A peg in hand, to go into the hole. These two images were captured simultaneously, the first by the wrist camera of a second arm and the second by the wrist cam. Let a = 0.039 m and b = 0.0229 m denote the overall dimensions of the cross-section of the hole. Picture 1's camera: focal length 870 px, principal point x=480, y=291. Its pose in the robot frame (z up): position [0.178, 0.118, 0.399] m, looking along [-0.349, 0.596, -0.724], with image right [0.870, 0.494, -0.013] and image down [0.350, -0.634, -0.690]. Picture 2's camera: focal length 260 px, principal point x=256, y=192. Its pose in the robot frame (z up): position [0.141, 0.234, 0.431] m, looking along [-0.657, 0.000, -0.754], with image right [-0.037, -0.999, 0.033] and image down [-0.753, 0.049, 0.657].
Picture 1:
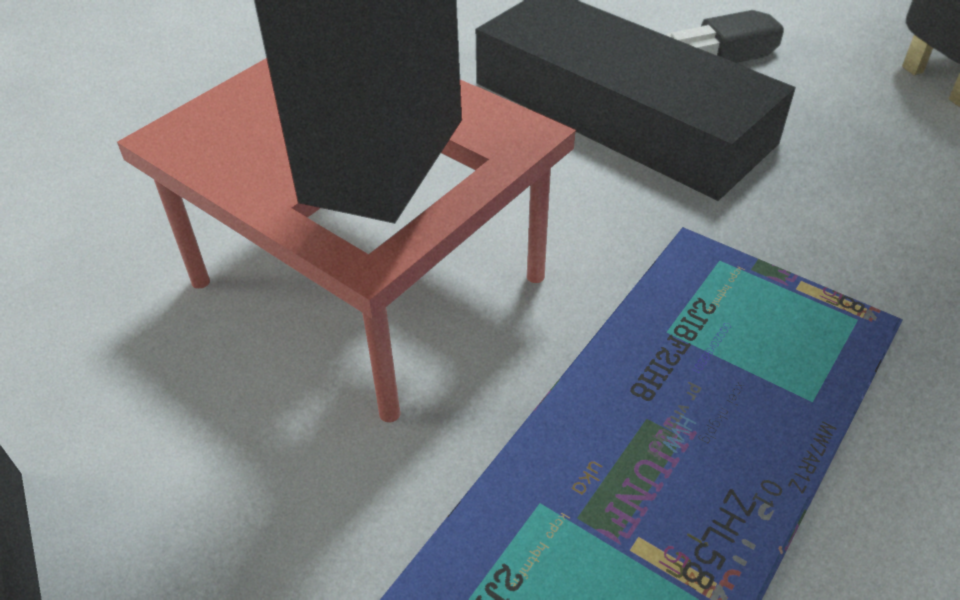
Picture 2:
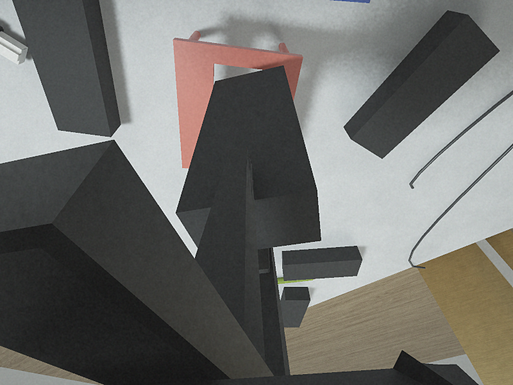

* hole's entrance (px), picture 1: x=393, y=182
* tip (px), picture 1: x=384, y=159
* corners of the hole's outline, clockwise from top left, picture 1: x=290, y=207, x=413, y=122, x=489, y=159, x=368, y=254
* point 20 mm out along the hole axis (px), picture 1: x=384, y=105
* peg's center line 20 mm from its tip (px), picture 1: x=373, y=74
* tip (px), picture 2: x=253, y=92
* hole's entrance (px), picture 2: x=246, y=88
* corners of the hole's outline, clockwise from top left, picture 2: x=213, y=63, x=283, y=72, x=276, y=111, x=212, y=104
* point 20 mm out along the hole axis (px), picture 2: x=247, y=102
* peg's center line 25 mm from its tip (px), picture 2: x=253, y=113
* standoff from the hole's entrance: 9.1 mm
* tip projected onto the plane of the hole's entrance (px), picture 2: x=252, y=86
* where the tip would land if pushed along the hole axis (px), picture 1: x=388, y=193

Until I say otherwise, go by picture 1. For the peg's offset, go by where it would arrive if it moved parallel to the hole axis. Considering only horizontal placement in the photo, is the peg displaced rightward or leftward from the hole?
It's displaced leftward.

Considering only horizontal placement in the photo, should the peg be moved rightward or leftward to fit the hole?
It should be moved rightward.

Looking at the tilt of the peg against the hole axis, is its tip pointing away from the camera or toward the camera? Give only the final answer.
toward

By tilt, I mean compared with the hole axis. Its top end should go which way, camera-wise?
Toward the camera.

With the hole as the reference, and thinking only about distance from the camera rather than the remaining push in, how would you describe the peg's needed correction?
Further from the camera

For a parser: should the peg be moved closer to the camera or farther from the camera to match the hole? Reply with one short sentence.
It should be moved farther from the camera.

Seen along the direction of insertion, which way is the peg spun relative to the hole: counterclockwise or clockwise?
It's spun counterclockwise.

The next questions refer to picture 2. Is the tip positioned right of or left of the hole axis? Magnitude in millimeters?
right, 3.4 mm

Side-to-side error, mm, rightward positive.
3.4 mm

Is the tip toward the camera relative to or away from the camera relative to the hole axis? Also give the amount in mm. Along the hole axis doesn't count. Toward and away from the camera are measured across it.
toward, 1.1 mm

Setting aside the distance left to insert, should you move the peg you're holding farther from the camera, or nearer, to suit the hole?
Farther

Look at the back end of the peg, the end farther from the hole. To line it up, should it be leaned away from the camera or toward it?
Toward it

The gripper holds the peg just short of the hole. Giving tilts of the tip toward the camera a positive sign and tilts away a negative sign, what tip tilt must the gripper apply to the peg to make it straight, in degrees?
-2°
